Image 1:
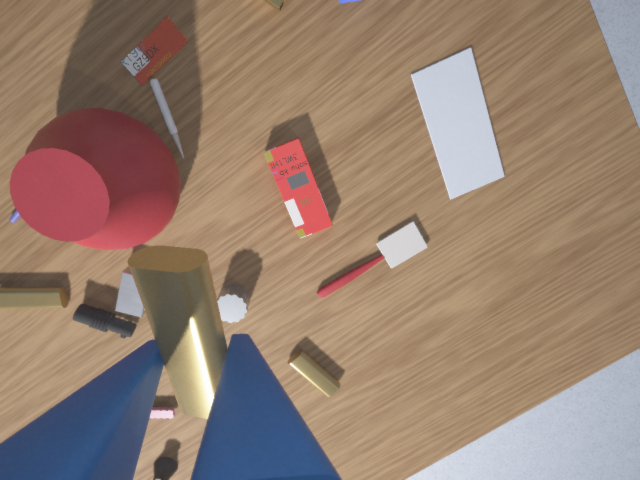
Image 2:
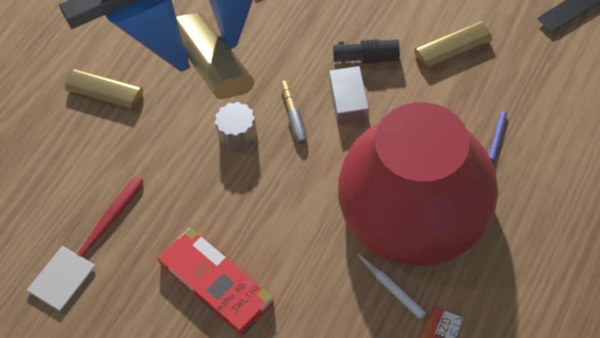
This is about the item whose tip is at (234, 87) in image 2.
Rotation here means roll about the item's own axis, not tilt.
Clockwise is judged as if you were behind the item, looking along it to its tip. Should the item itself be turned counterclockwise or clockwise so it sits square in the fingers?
Clockwise
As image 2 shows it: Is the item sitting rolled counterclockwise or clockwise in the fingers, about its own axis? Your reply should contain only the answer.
Clockwise
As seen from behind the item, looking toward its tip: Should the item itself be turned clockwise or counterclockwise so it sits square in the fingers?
Clockwise
